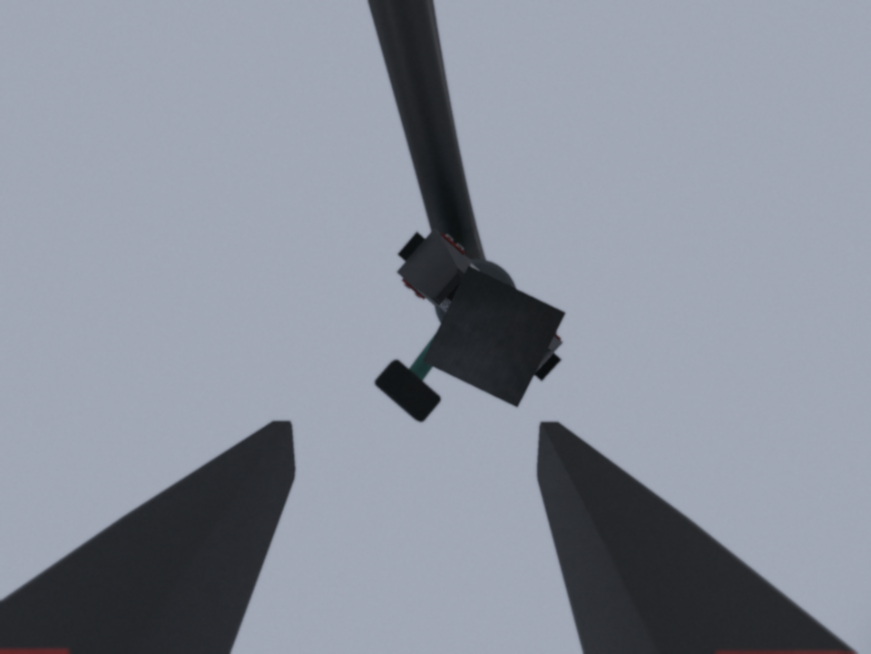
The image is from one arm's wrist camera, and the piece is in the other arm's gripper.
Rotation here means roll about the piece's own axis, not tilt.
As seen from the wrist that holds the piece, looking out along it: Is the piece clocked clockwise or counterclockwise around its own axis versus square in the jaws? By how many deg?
16° clockwise
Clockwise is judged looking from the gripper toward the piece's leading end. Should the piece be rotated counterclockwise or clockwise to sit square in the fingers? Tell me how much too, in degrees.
16° counterclockwise
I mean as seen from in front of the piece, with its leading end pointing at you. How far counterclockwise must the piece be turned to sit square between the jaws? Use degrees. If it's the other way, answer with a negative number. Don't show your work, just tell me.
-16
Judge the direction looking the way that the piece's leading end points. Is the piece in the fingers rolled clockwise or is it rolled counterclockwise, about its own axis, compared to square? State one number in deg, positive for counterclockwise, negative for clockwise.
-16
